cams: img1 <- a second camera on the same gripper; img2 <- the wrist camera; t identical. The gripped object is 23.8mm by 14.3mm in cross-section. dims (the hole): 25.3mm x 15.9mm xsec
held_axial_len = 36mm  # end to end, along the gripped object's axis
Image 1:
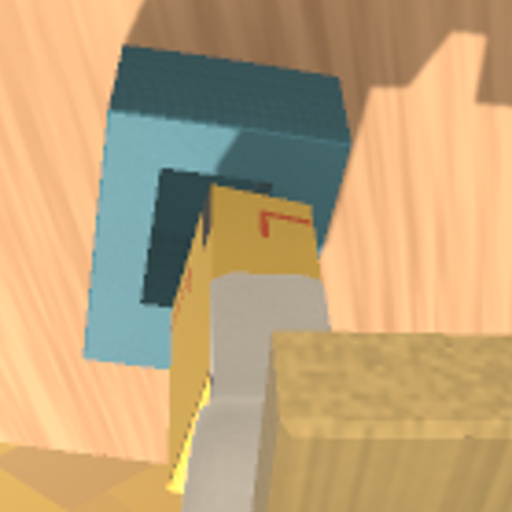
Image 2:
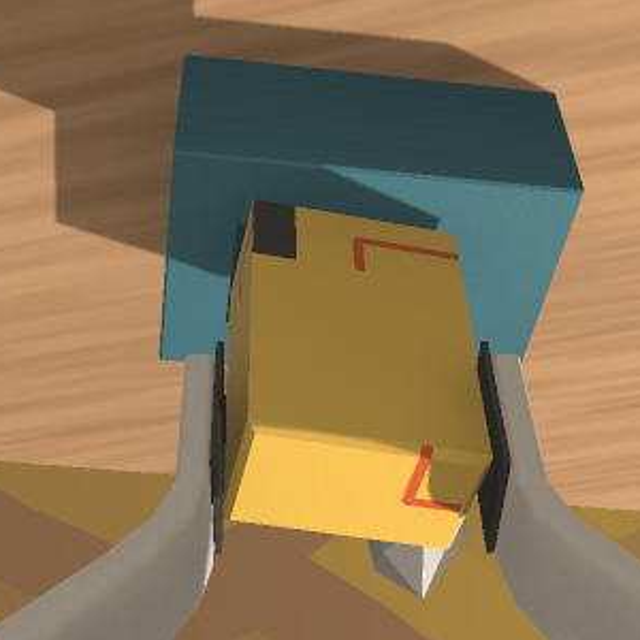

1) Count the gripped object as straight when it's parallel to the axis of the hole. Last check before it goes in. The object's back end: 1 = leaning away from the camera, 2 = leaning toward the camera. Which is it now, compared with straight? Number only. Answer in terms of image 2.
2
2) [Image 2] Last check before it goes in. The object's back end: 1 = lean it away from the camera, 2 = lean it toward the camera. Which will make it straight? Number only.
1
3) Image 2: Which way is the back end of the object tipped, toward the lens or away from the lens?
Toward the lens
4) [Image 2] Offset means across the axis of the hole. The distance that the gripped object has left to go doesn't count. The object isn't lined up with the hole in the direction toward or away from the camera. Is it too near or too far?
Too near
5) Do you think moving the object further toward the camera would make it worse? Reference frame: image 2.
Yes
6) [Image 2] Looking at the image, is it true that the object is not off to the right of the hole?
No
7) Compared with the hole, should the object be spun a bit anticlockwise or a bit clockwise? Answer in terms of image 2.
anticlockwise
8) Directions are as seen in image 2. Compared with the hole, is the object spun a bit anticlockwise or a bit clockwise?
clockwise
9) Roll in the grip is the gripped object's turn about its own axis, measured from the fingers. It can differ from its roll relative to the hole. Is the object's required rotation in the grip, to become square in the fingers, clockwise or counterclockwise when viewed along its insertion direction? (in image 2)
Counterclockwise
